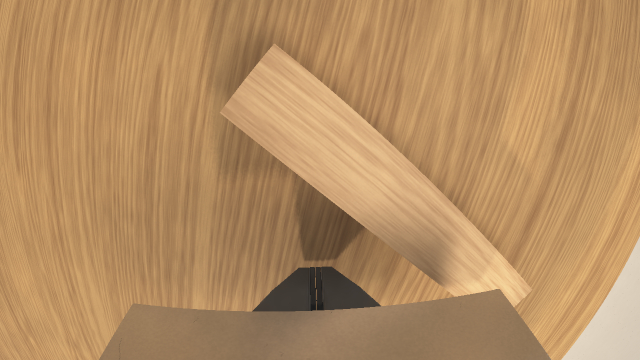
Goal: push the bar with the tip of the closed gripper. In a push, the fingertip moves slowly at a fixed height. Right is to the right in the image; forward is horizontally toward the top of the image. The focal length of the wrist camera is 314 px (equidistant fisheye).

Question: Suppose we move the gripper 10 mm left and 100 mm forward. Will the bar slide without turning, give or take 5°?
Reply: No
